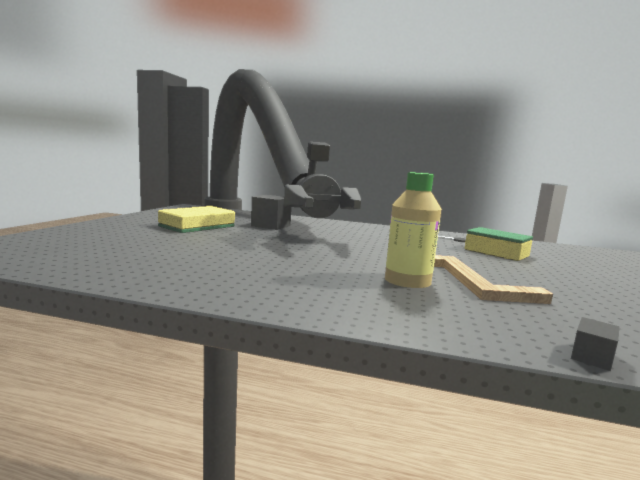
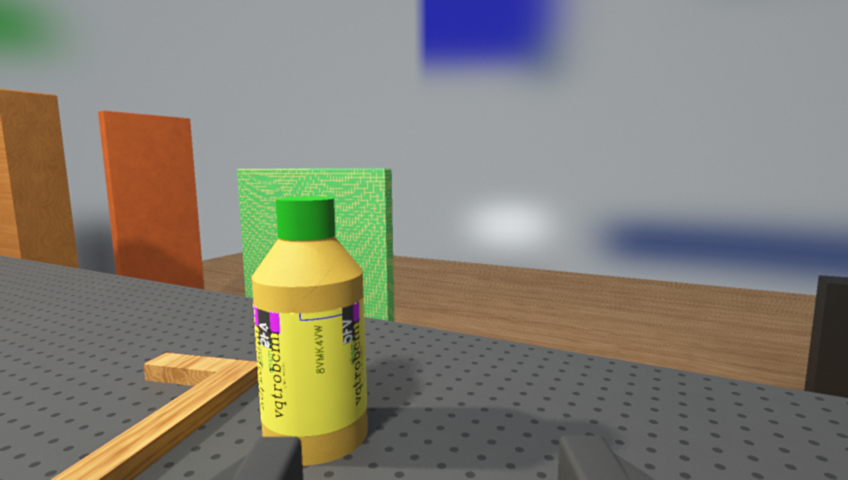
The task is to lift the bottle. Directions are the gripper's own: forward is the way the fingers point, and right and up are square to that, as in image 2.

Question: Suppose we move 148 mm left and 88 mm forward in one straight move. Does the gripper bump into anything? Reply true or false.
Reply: false

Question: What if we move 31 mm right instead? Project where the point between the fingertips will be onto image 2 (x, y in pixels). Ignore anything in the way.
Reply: [562, 460]

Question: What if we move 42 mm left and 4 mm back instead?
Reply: [244, 472]

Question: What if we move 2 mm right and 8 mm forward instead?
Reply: [437, 440]

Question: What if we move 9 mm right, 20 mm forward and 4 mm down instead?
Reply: [462, 429]
